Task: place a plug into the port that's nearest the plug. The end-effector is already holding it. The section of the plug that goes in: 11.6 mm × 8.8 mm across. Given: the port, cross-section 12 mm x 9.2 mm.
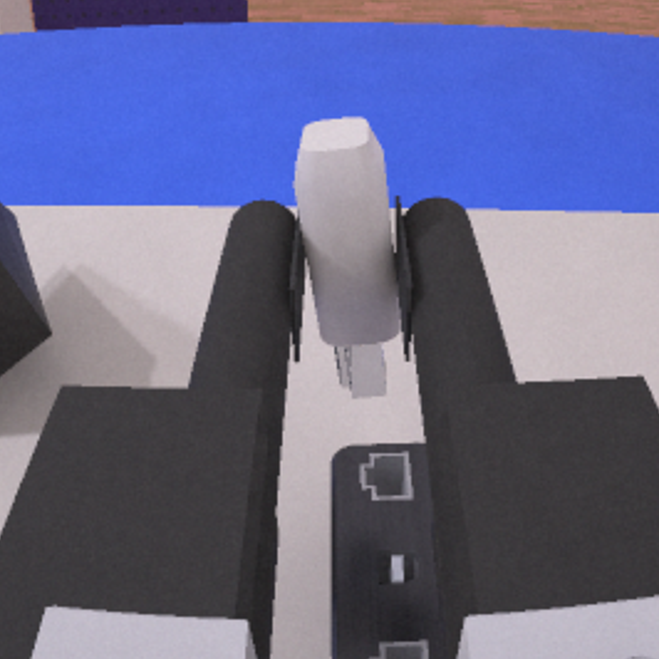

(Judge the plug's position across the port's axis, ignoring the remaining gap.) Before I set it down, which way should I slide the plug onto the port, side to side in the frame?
Right

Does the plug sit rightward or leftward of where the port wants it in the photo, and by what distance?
Leftward, 4.9 mm

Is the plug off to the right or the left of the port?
It's off to the left.

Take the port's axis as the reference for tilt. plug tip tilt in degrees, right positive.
6

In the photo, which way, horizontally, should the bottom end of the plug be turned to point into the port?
Left

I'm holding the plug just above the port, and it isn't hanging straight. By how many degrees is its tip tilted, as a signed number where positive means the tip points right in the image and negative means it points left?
6°
